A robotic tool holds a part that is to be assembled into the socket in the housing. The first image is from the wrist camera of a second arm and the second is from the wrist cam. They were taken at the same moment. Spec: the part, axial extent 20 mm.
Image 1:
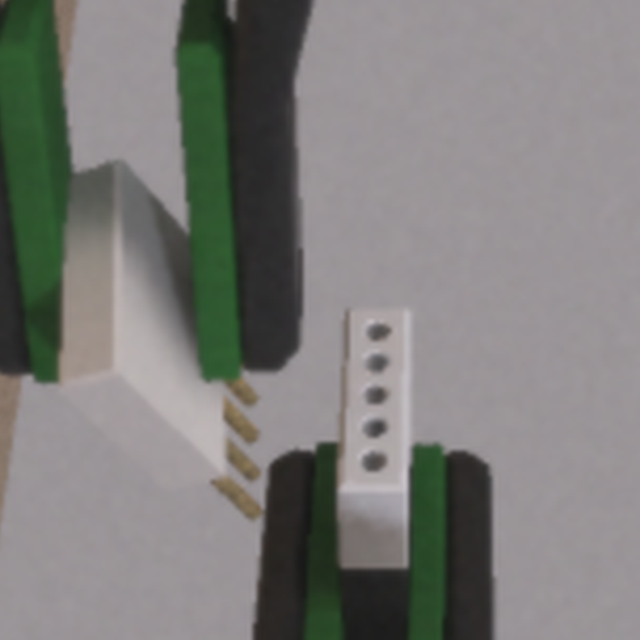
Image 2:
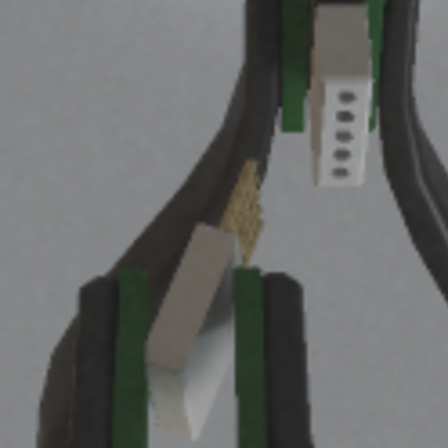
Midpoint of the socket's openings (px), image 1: (374, 393)
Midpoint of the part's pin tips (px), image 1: (251, 436)
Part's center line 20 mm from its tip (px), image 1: (92, 272)
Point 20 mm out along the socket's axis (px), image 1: (370, 169)
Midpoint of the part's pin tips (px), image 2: (256, 192)
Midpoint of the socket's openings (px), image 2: (342, 136)
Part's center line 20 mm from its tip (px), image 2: (170, 399)
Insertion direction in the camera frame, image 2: [-0.02, -0.75, 0.66]
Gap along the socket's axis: 0.0020 m
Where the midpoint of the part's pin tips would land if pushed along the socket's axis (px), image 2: (255, 173)
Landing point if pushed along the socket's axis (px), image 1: (253, 456)

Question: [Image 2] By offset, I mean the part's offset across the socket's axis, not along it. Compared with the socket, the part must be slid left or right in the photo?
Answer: Right

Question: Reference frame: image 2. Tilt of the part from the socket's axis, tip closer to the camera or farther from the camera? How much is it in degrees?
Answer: Closer, 8 degrees

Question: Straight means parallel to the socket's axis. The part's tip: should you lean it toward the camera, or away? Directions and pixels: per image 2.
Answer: away

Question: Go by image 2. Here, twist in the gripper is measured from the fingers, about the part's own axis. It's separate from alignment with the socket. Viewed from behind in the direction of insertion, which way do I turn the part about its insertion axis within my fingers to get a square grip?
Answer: Clockwise

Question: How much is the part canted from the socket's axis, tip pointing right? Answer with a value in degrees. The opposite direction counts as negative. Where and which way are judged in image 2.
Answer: +22

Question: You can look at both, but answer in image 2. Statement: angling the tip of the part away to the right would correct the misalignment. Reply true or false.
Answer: false

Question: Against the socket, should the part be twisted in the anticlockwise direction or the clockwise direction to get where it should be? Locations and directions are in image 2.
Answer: clockwise

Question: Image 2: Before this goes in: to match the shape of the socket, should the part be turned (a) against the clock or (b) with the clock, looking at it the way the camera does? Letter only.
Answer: b

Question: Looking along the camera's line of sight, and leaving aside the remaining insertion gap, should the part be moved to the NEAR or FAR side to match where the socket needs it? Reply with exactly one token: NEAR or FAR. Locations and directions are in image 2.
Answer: NEAR

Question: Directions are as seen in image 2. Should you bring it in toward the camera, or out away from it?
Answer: In toward the camera

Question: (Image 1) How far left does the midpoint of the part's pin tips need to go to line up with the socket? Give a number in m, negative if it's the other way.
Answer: -0.0076

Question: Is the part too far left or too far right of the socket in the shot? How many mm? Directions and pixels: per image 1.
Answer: Left, 7.6 mm
